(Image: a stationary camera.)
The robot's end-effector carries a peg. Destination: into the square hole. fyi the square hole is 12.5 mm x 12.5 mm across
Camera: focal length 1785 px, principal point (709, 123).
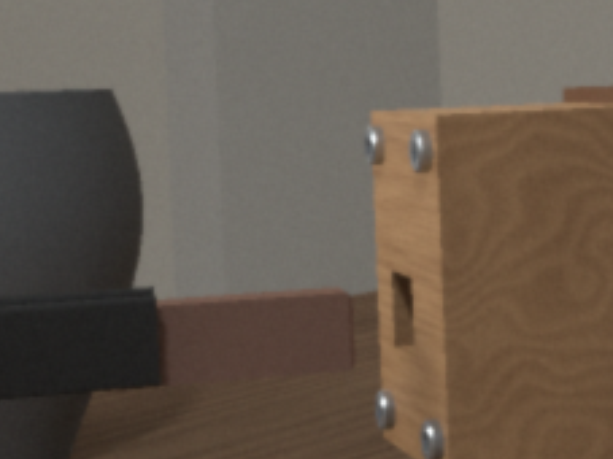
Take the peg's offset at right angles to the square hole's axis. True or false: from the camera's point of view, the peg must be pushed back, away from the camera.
True

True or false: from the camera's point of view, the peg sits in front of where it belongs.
True

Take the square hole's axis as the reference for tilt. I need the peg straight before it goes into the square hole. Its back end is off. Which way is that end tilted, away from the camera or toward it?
Away from the camera.

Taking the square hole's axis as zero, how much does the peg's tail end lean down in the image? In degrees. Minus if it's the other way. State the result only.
-0.9

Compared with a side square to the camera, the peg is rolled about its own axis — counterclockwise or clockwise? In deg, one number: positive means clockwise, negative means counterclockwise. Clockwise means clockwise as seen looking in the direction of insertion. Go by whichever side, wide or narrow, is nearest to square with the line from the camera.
+5.9

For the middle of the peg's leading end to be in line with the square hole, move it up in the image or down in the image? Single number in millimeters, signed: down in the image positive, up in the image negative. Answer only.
-1.5

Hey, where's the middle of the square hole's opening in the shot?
(403, 313)

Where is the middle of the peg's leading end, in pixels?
(349, 327)

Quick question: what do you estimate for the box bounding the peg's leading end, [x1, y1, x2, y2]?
[344, 292, 355, 364]

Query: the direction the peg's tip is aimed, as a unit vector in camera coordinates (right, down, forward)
[0.95, -0.04, 0.31]

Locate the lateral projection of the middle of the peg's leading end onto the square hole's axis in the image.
(340, 318)

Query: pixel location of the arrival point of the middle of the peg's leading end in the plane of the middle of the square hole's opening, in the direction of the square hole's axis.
(413, 321)
